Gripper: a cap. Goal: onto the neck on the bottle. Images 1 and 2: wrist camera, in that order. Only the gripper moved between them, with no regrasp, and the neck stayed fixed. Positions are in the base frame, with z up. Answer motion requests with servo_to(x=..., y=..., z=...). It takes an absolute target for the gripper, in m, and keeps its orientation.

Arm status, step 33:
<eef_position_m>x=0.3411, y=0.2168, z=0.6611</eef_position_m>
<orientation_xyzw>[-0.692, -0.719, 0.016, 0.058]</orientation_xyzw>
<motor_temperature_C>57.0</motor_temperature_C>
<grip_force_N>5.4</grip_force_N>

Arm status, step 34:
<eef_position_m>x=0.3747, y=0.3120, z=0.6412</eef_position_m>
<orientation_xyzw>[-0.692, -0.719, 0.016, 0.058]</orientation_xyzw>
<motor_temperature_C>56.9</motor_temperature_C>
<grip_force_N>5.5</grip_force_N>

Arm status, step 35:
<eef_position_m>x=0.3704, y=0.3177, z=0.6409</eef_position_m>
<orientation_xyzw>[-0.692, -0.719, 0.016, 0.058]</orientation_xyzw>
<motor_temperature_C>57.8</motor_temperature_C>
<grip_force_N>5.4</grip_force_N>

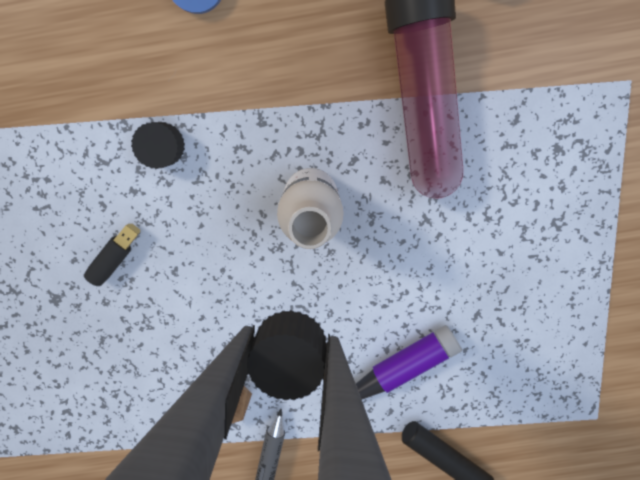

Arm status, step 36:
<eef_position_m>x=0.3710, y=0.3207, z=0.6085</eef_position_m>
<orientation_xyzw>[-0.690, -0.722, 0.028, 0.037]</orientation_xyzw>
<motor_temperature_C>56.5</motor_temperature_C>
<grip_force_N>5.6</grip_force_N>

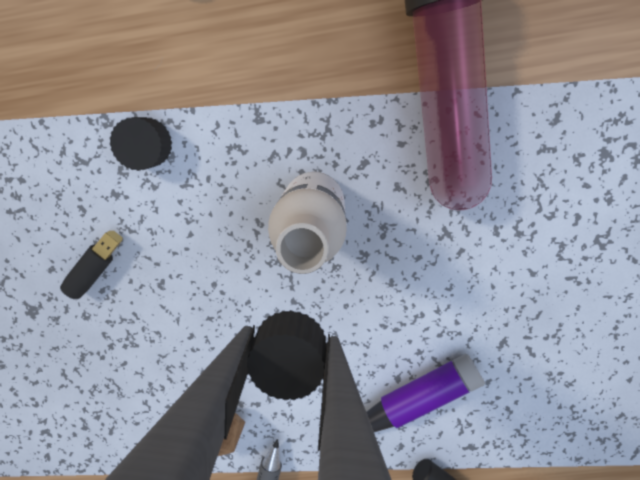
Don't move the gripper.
servo_to(x=0.3710, y=0.3207, z=0.6085)
